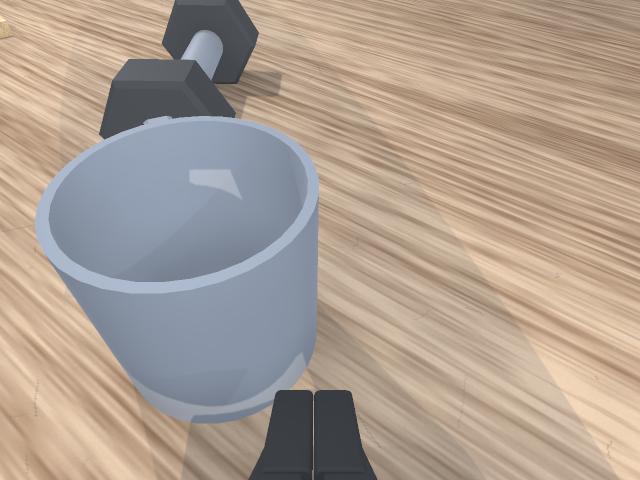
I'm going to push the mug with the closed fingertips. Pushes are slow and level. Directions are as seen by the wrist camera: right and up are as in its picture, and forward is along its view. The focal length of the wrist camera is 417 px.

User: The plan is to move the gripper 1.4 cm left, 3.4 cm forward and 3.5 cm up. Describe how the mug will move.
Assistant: It slides, and turns counterclockwise by about 10° (seen from above).

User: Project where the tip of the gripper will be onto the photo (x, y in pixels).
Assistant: (272, 271)

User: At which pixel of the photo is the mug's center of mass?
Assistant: (207, 271)

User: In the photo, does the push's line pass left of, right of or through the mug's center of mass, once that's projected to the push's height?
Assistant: Right of it
